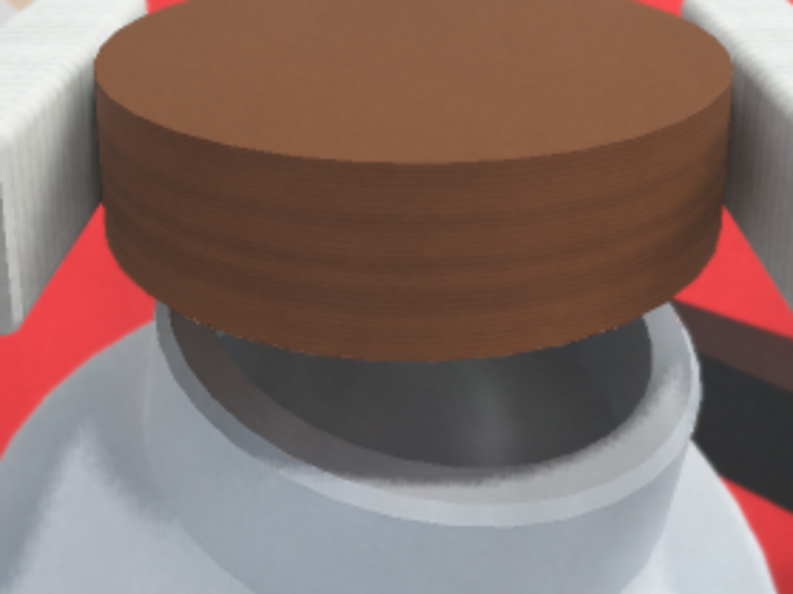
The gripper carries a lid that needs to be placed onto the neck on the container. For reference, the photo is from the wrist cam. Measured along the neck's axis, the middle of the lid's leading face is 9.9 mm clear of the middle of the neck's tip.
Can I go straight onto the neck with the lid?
Not yet. Swing the lid's back end 9° right and 4° to the near side, pivoting on its leading end. Move the lid 3.5 mm right and 0.8 mm to the near side. Then slide it straight on.
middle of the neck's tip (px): (432,299)
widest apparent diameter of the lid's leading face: 614 px
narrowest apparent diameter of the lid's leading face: 269 px
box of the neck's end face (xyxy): [168, 169, 690, 504]
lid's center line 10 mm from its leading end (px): (414,84)
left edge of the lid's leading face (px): (125,179)
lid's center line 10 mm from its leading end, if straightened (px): (432,90)
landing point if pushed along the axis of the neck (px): (396,287)
